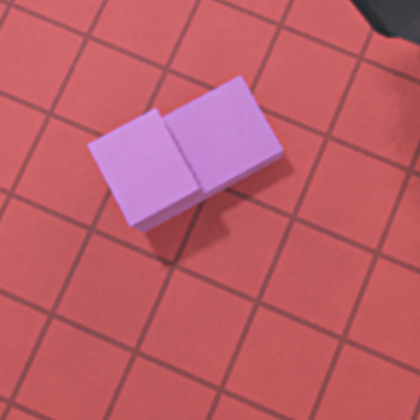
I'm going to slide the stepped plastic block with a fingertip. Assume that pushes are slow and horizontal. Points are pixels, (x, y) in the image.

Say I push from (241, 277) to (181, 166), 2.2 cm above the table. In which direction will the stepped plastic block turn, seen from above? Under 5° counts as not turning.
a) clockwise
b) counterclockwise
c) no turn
c
